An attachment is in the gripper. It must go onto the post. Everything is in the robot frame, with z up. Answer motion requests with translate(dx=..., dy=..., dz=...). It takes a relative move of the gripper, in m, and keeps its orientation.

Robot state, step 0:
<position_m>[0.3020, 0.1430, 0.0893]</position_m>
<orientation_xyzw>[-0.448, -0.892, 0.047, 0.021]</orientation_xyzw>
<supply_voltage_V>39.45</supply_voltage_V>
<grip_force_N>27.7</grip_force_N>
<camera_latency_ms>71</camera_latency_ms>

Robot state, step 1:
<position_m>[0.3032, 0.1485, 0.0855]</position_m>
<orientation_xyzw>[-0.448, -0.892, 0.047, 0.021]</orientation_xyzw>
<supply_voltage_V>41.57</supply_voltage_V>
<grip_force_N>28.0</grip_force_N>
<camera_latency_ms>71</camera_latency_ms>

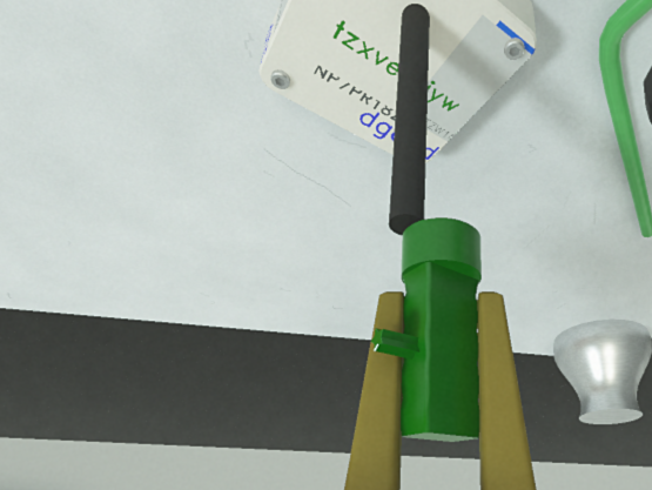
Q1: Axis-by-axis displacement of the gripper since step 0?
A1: [0.0012, 0.0055, -0.0038]

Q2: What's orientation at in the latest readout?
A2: [-0.448, -0.892, 0.047, 0.021]

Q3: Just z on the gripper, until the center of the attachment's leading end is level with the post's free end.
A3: translate(dx=0.0000, dy=0.0000, dz=-0.0009)
